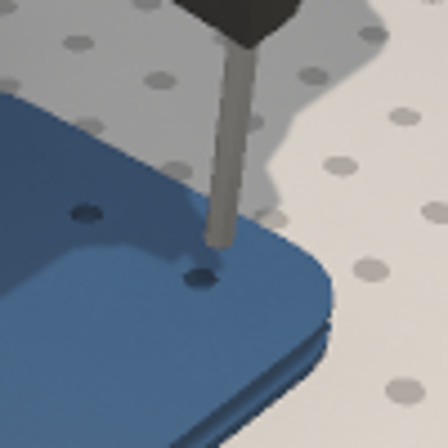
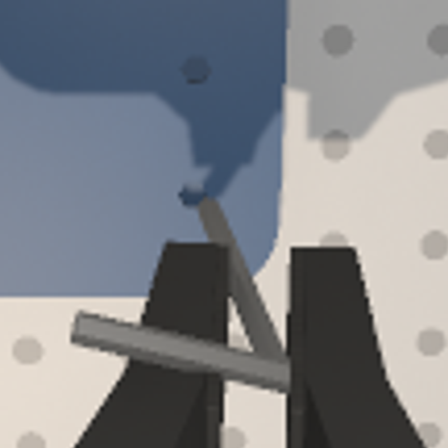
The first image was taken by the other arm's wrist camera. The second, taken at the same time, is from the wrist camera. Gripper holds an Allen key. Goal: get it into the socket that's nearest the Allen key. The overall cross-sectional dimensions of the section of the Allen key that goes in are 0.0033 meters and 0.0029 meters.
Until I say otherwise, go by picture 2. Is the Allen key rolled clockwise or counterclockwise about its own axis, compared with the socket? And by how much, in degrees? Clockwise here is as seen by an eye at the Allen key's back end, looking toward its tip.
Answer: Can't tell exactly from this view: somewhere between 27° clockwise and 12° counterclockwise. A closer look or another angle would help.
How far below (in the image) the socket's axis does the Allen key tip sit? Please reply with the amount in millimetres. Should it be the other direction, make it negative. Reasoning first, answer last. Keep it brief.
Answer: Tip at (208, 208), socket at (193, 195)
Gap along the axis ≈ 4.2 mm
Pushed straight in, it lands at (207, 200)
Its miss has a component of 5.9 px down in the image
Scale that way ≈ 7.38 px/mm
Offset = 5.9 / 7.38 = 0.8 mm
Answer: +0.8
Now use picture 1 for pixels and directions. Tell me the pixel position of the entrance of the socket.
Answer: (200, 278)
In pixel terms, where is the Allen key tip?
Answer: (218, 242)
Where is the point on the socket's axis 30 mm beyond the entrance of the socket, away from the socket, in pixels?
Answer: (211, 34)
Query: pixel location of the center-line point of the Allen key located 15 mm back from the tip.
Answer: (233, 120)
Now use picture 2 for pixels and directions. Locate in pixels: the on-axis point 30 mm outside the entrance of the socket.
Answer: (203, 259)
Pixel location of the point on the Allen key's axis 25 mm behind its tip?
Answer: (233, 268)
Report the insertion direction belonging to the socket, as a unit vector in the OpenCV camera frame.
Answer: [-0.08, -0.31, 0.95]
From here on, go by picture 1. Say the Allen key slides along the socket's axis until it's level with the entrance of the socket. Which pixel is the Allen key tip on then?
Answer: (216, 273)
